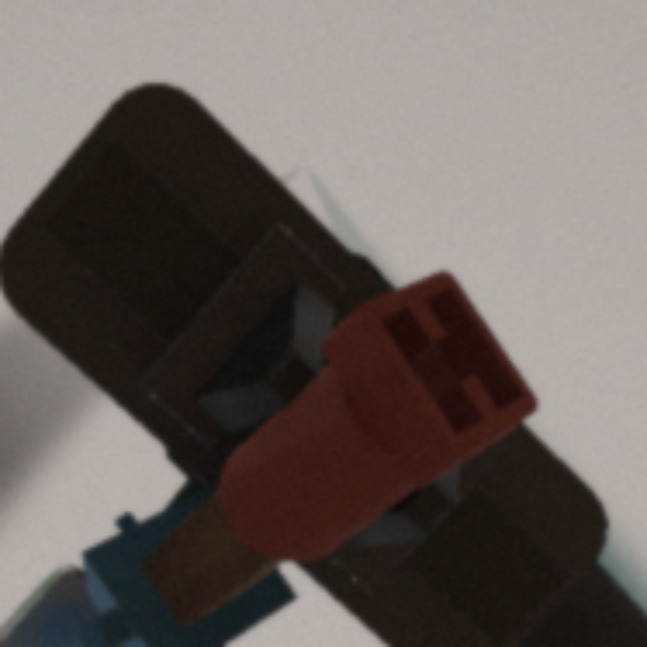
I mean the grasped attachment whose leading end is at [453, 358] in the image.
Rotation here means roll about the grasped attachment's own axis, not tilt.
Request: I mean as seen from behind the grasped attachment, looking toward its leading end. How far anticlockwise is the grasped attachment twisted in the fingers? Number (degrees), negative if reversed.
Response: 19
